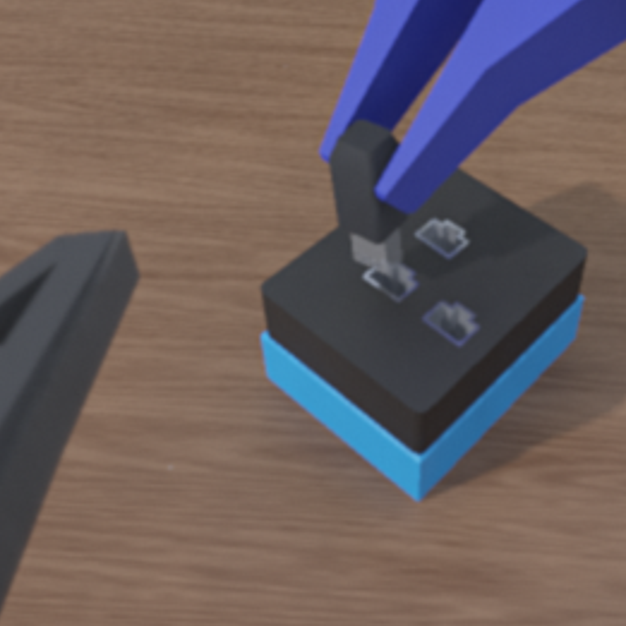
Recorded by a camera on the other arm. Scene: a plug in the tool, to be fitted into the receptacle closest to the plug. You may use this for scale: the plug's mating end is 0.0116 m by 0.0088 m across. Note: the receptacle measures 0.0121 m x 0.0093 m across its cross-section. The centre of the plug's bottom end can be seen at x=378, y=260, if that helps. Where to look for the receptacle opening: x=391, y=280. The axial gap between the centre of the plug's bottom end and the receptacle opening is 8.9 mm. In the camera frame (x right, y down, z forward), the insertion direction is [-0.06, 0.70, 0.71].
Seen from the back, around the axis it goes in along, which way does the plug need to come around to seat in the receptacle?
Clockwise
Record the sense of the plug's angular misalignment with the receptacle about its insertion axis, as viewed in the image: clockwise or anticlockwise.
anticlockwise
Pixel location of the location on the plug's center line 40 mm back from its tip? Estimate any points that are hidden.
x=365, y=148
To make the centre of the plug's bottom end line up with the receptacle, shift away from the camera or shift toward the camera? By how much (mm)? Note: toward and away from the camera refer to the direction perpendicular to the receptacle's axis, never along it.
away, 0.1 mm
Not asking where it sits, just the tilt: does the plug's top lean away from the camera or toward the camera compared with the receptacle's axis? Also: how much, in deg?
away, 4°
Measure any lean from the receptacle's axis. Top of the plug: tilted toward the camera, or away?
Away
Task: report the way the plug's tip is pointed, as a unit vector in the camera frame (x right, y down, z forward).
[0.01, 0.74, 0.67]
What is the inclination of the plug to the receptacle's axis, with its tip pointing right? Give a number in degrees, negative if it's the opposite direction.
+4
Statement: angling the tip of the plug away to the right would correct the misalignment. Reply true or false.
false
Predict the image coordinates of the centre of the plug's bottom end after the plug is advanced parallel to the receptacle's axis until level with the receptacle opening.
x=378, y=280
